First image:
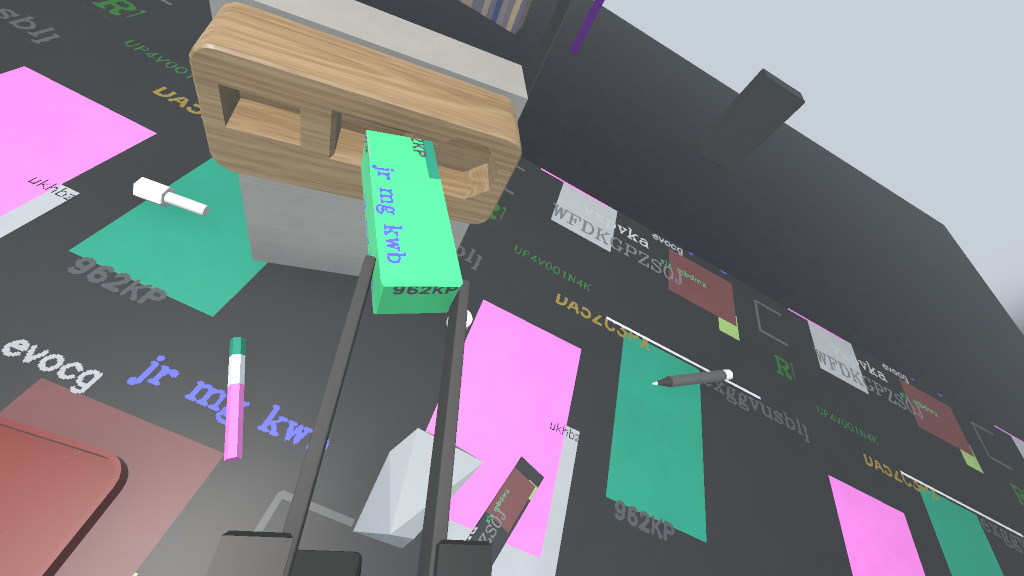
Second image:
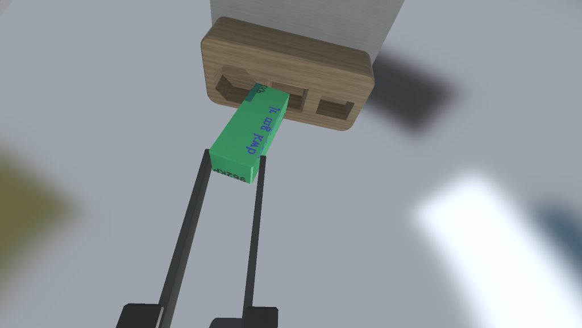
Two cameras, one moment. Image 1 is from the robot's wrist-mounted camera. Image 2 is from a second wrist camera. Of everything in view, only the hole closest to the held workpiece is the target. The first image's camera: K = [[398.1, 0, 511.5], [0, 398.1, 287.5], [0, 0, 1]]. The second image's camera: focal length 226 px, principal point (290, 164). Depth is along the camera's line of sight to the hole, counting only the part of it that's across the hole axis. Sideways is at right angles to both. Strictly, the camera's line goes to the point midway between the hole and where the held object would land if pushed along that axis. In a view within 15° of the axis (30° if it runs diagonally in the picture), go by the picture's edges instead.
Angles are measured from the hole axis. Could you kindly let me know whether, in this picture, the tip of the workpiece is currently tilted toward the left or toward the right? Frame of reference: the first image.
The tip is tilted toward the left.
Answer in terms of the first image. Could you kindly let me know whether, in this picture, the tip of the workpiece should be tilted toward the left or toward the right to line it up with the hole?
The tip should be tilted toward the right.
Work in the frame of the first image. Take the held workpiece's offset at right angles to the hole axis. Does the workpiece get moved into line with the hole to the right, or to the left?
left
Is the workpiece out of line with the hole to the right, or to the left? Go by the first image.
right
